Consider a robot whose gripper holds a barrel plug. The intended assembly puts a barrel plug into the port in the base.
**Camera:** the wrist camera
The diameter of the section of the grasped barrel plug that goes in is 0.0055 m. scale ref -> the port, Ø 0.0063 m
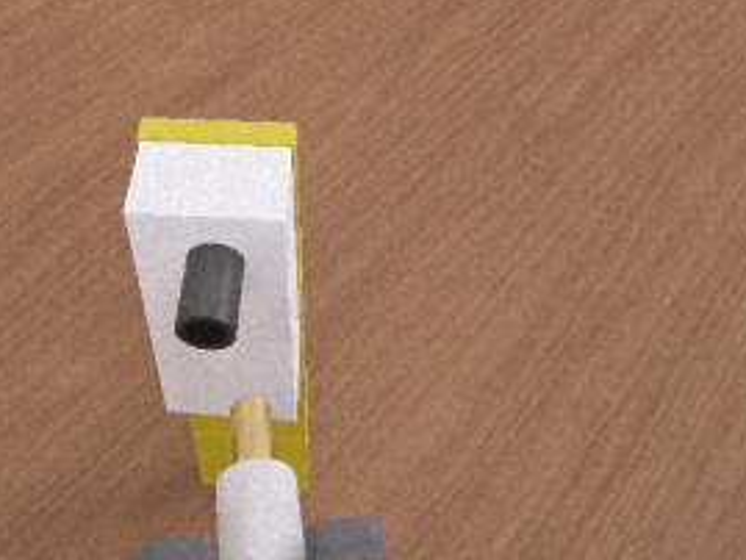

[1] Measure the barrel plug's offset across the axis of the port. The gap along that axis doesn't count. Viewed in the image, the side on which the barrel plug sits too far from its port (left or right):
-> Right
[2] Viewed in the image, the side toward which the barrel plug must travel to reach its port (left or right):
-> Left
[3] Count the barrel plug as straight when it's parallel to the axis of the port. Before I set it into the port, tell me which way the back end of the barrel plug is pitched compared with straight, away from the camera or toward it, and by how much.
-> Toward the camera by 11°
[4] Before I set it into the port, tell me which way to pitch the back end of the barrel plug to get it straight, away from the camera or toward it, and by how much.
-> Away from the camera by 11°
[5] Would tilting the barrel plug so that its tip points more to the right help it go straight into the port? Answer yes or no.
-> yes
